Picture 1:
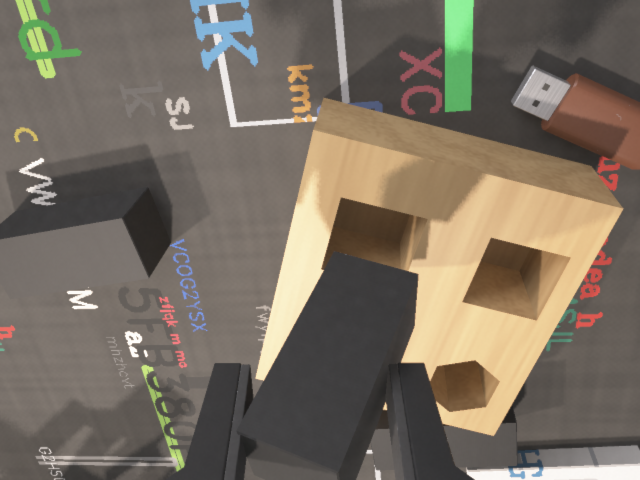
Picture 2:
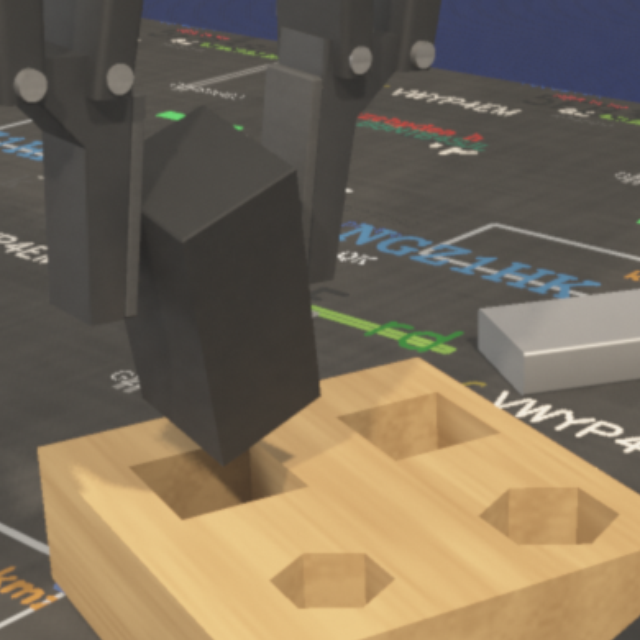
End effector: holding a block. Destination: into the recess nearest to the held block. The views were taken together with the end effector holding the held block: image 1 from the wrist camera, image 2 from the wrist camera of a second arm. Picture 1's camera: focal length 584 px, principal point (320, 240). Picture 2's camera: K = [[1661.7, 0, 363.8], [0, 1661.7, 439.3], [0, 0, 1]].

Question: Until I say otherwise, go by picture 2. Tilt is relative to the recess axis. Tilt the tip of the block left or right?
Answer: Left
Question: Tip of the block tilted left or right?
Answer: Right
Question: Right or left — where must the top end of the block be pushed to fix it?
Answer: It must be pushed to the right.
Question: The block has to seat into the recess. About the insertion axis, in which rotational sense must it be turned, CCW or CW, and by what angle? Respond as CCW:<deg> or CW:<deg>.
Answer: CW:13
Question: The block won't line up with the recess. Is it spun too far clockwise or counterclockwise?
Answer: It's spun 13° too far counterclockwise.
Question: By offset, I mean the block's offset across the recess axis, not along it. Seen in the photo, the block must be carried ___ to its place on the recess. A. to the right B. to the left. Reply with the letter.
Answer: B
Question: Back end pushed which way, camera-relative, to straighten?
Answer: Away from the camera.
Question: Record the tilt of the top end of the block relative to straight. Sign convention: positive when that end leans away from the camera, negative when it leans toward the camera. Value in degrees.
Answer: -25°
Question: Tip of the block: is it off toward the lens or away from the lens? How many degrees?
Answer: Away from the lens, 25°
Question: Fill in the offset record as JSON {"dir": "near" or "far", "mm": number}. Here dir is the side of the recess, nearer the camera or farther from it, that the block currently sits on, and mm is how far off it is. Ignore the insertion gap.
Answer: {"dir": "near", "mm": 2.3}
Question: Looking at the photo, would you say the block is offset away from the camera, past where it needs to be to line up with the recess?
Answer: No
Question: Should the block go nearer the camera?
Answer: No
